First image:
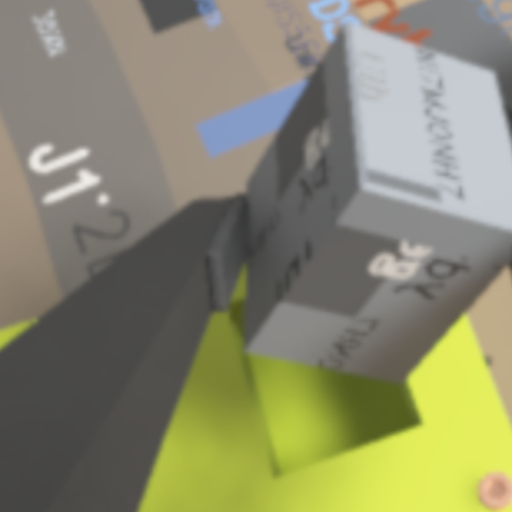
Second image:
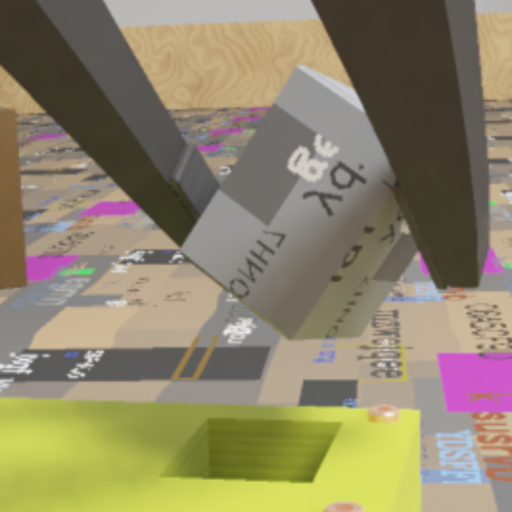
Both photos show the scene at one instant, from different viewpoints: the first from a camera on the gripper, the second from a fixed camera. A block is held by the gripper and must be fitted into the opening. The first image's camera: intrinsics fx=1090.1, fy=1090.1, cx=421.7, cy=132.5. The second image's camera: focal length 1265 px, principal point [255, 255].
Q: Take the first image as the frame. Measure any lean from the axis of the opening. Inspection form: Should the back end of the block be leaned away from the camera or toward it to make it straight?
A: The back end should be leaned 5° toward the camera.

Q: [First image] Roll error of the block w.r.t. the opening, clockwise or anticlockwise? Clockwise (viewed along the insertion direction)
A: clockwise

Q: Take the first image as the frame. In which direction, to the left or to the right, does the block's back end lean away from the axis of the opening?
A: right
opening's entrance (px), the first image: [321, 362]
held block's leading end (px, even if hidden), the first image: [319, 282]
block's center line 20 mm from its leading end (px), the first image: [385, 192]
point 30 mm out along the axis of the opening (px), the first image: [295, 281]
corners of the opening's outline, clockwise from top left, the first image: [225, 303], [364, 257], [424, 425], [273, 479]
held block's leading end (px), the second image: [271, 298]
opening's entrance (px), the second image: [255, 447]
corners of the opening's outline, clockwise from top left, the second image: [207, 417], [342, 422], [312, 483], [157, 476]
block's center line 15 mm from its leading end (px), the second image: [323, 219]
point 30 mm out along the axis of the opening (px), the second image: [248, 262]
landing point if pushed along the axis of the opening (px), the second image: [276, 445]
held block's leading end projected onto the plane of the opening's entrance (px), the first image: [337, 346]
